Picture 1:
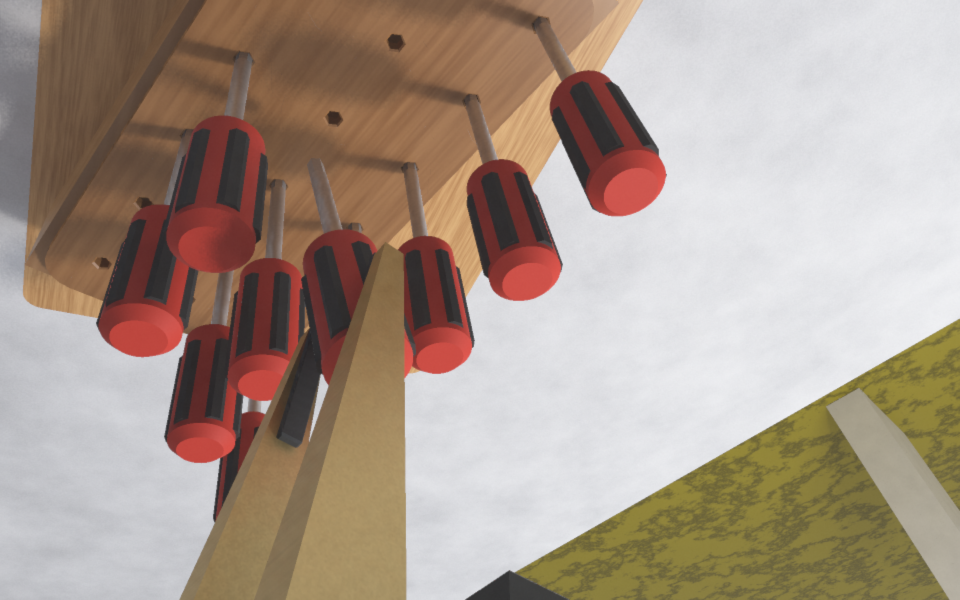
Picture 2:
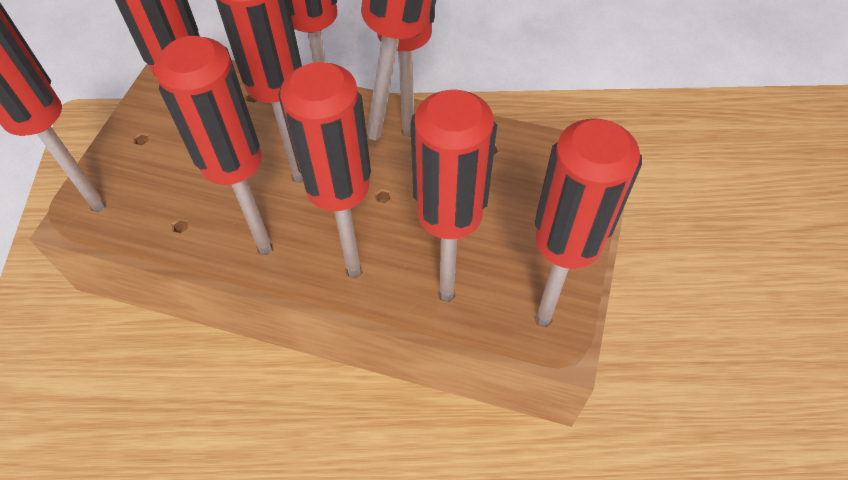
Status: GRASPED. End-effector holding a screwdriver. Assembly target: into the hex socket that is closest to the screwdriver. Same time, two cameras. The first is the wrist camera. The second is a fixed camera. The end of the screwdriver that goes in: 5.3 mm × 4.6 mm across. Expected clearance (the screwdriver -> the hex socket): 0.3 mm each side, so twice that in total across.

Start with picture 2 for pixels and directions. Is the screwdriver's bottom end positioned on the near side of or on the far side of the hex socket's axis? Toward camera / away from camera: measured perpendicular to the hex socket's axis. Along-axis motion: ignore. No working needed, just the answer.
Far side
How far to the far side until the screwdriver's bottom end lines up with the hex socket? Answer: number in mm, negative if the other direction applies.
-6.0
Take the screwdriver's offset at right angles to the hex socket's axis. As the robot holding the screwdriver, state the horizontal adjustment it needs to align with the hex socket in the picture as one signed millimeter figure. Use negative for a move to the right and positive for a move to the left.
-1.1 mm
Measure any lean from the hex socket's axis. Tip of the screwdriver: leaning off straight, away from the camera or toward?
Away
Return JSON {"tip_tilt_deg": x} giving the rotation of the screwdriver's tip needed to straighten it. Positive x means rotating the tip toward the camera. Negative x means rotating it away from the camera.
{"tip_tilt_deg": 5}
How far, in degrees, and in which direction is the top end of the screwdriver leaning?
9° to the right
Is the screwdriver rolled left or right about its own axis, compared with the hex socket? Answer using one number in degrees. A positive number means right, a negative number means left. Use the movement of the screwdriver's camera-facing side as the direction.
2
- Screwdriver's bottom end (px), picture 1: [315, 164]
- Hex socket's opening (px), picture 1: [333, 118]
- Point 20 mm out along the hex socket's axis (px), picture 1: [333, 148]
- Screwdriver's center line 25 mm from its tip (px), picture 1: [324, 200]
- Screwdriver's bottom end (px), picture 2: [373, 135]
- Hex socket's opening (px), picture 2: [383, 196]
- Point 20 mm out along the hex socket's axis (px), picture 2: [379, 165]
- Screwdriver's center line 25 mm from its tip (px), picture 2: [381, 91]
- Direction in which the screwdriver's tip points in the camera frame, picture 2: [-0.17, 0.46, 0.87]
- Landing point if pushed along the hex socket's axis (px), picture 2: [379, 184]
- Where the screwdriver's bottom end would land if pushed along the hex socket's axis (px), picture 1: [315, 117]
